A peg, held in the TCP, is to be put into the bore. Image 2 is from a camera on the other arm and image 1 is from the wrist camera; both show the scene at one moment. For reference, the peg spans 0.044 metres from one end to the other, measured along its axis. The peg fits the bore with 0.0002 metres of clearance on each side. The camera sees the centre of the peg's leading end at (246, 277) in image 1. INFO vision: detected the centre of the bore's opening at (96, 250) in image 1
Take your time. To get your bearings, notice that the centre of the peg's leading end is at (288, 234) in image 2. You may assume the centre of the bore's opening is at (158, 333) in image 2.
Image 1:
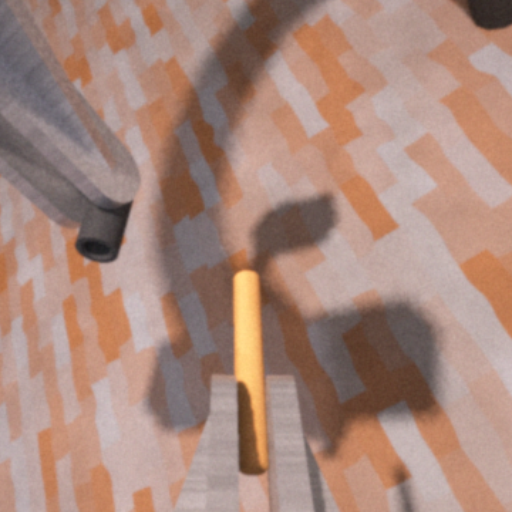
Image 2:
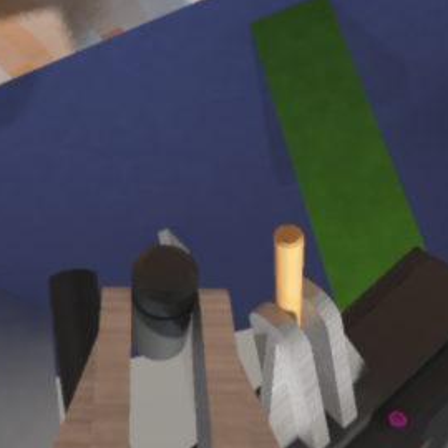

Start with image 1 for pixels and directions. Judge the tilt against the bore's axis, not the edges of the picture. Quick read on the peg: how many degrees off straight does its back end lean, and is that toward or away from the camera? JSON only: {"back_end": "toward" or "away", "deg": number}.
{"back_end": "toward", "deg": 10}
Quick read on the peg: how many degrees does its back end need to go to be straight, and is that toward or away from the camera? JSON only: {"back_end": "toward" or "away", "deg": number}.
{"back_end": "away", "deg": 10}
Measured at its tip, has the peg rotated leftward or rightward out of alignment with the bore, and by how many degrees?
Leftward, 6°
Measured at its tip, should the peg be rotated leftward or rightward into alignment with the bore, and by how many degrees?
Rightward, 6°
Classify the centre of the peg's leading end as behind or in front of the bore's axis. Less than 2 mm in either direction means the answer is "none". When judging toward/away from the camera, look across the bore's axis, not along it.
In front
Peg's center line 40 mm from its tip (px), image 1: (252, 448)
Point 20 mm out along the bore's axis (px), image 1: (73, 327)
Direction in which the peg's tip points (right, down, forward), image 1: [0.03, -0.79, 0.62]
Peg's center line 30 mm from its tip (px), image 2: (288, 304)
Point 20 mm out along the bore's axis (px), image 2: (154, 373)
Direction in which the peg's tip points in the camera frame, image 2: [-0.21, -0.58, -0.79]
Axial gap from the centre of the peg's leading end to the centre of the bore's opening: 2 mm
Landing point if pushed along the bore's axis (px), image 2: (290, 228)
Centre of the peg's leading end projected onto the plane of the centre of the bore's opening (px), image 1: (247, 269)
